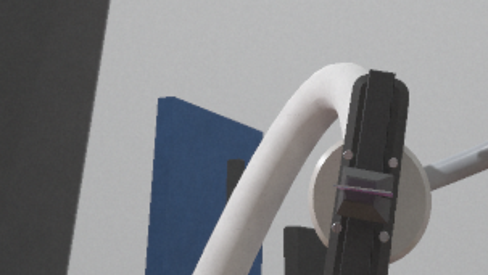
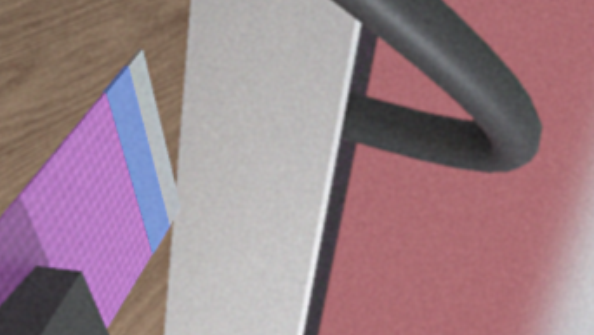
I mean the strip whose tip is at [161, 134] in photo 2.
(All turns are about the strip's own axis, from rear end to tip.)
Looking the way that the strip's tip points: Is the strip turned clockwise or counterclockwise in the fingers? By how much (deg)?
3° clockwise
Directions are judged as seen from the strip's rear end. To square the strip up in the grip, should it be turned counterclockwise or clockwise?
counterclockwise
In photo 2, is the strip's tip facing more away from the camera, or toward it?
away
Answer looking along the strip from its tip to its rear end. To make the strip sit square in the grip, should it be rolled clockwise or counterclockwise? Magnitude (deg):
3° clockwise
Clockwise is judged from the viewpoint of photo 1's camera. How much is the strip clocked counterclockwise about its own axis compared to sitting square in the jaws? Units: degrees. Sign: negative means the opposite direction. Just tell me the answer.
+3
